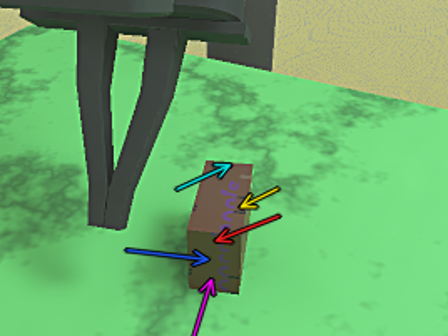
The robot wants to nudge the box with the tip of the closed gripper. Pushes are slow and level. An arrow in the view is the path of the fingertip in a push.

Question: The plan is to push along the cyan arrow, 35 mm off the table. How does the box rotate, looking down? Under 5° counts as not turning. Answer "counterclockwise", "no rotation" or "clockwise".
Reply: clockwise
